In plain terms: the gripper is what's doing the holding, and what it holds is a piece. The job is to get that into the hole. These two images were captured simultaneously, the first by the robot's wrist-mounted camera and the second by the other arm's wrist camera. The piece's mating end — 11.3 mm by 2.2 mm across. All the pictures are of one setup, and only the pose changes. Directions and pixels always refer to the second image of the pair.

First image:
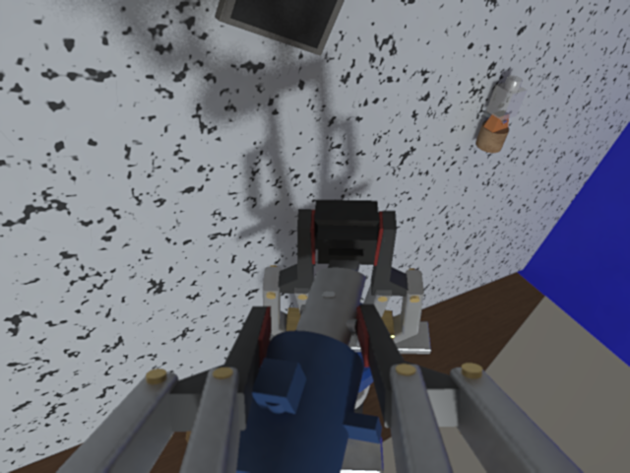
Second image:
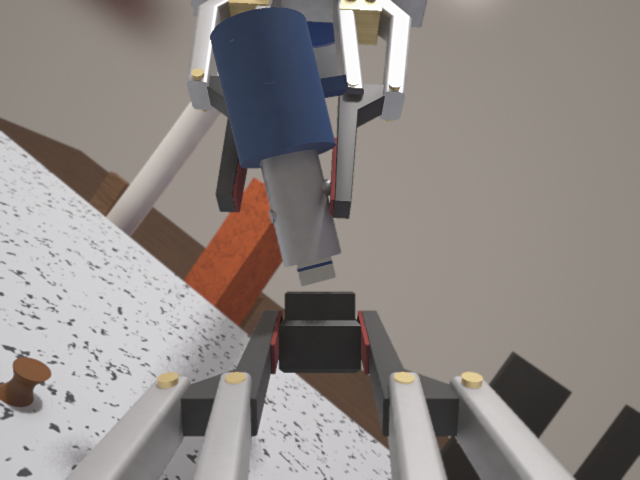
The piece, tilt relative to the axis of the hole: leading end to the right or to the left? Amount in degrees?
13° right
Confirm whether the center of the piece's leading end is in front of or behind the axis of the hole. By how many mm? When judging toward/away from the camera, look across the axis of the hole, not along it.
2 mm in front
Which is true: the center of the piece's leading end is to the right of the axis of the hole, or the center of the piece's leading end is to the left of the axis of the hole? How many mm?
0 mm
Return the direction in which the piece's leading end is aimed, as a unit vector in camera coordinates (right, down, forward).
[0.23, 0.97, 0.01]
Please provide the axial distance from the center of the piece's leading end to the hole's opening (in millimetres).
4

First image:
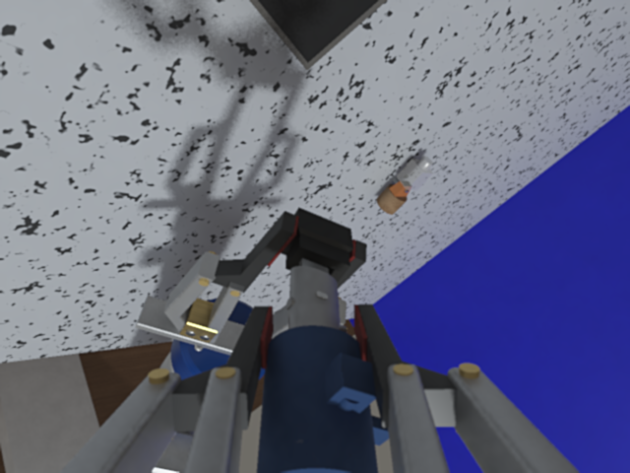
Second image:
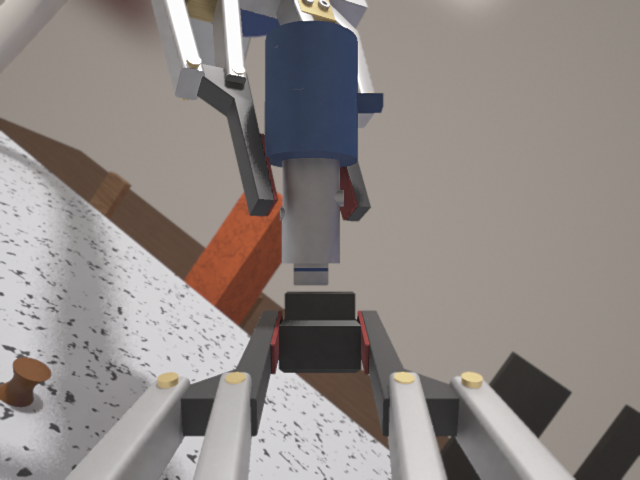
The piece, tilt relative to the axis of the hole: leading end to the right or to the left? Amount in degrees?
0°
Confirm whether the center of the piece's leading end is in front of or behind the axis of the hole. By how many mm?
2 mm behind
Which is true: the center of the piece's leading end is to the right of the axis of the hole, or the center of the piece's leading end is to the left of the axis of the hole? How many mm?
3 mm left
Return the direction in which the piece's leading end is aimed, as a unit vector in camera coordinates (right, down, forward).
[0.00, 1.00, -0.06]
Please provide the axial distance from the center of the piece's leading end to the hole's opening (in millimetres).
2

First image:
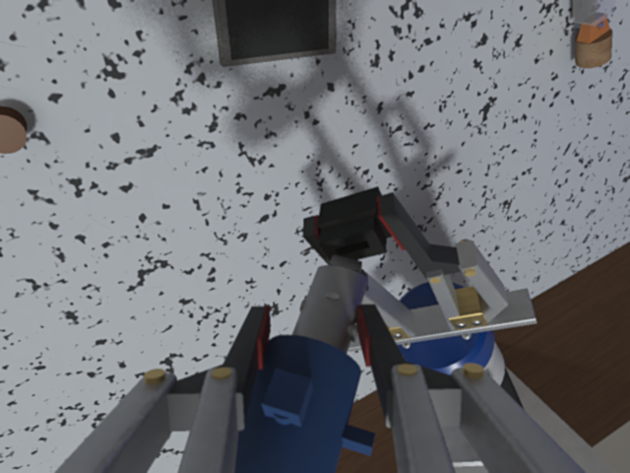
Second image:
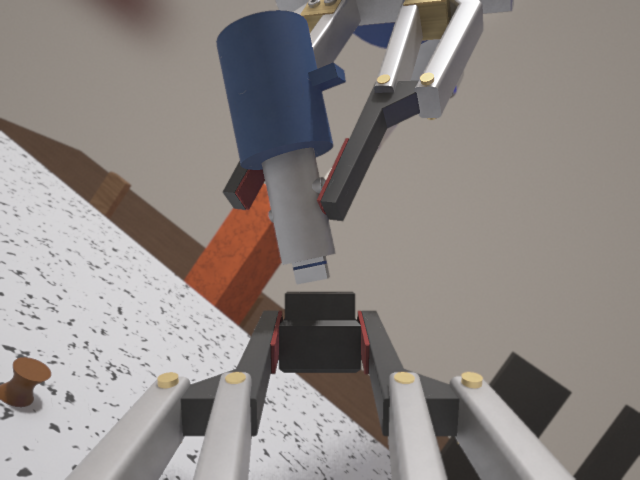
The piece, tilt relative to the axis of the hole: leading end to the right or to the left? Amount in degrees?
12° right
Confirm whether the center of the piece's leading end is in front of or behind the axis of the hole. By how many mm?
1 mm in front
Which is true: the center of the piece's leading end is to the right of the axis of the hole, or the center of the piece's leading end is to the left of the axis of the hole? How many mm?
2 mm left
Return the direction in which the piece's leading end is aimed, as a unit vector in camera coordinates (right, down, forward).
[0.20, 0.98, -0.04]
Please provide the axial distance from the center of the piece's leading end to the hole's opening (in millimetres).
4

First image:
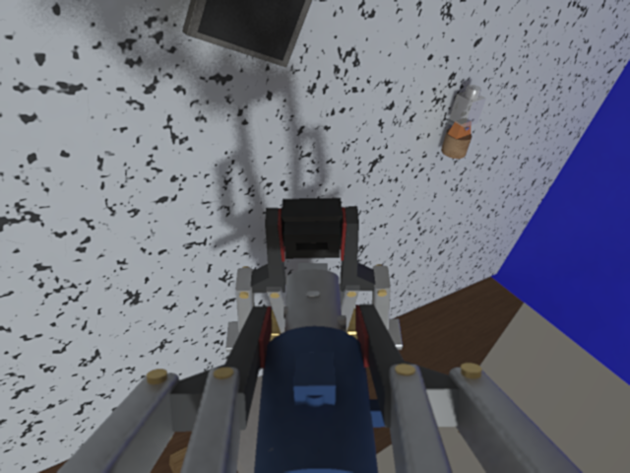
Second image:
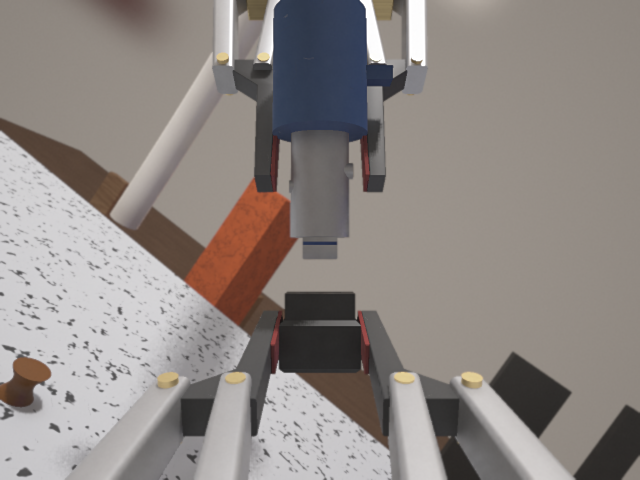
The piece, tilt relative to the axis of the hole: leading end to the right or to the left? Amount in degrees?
0°
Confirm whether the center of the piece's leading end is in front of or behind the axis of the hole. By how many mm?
0 mm
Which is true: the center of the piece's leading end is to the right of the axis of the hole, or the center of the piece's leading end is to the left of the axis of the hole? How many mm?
0 mm
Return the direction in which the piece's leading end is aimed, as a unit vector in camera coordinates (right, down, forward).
[0.00, 1.00, -0.06]
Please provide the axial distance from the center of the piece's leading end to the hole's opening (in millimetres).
11

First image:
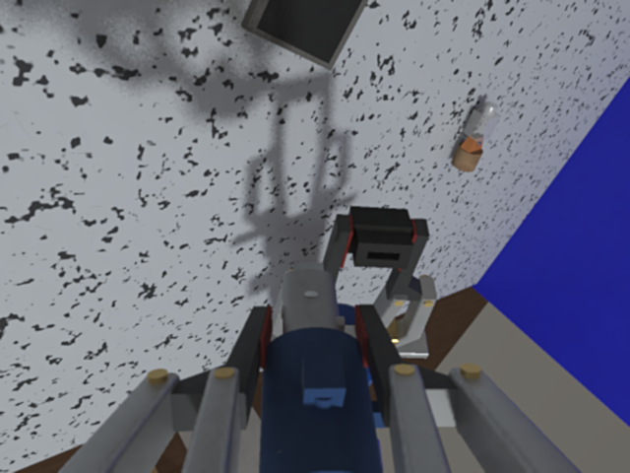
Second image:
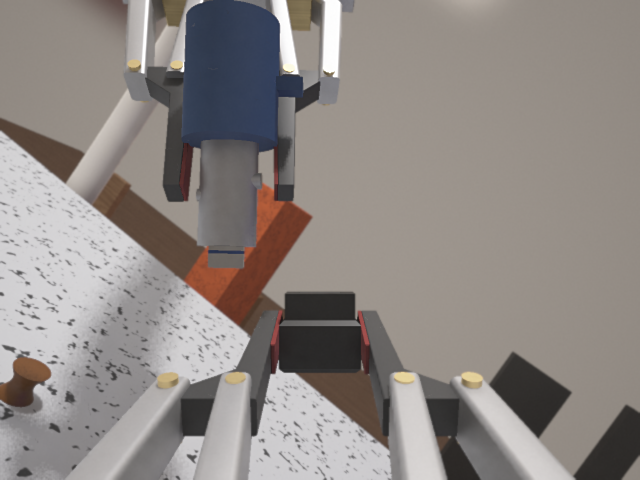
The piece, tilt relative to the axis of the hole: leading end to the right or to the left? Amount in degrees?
1° left
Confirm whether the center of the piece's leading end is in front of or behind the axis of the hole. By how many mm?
4 mm behind
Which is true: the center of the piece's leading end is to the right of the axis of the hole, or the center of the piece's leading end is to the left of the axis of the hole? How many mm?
30 mm left
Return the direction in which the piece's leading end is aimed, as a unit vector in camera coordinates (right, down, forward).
[-0.02, 1.00, -0.05]
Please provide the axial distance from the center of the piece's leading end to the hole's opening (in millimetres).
8
